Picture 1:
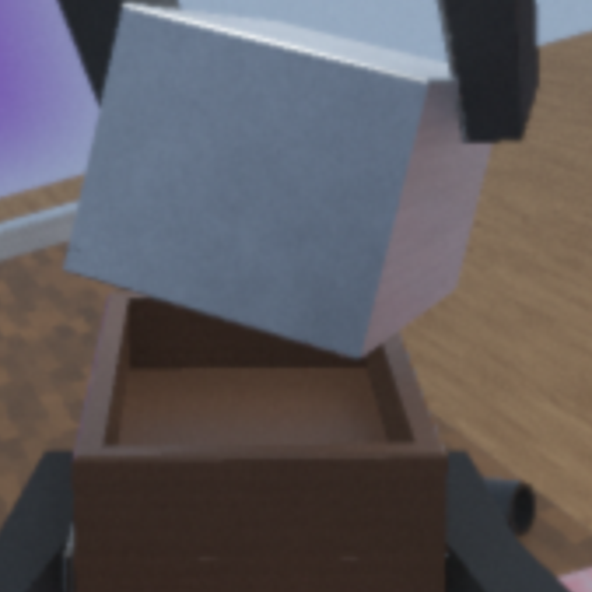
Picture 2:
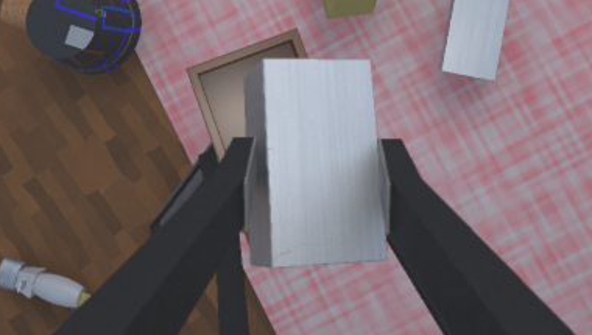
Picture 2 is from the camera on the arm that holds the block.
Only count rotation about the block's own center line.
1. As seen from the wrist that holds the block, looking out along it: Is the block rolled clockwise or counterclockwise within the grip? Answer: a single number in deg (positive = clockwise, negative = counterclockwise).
-4

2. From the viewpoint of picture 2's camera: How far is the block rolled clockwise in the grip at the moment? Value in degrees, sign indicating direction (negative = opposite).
-4

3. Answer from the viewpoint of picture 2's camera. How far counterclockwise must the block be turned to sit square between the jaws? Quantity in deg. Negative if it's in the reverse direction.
-4

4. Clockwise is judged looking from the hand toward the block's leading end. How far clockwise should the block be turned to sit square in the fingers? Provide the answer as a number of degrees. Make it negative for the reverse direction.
+4
